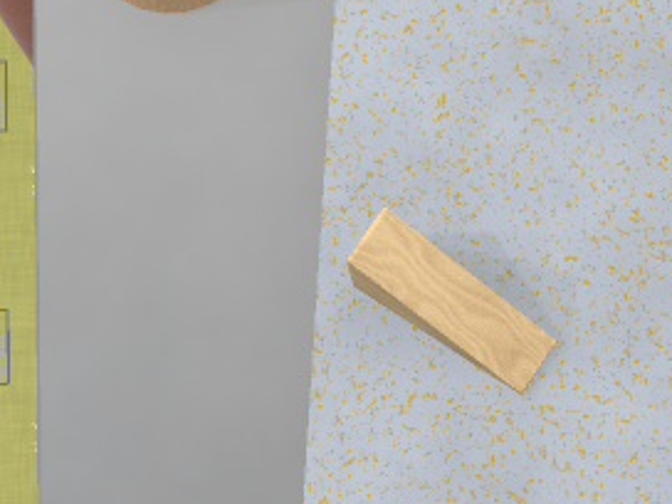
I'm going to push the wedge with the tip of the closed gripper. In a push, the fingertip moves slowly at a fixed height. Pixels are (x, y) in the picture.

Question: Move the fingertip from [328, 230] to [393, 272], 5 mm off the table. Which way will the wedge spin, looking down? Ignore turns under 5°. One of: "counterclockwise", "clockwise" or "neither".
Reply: neither
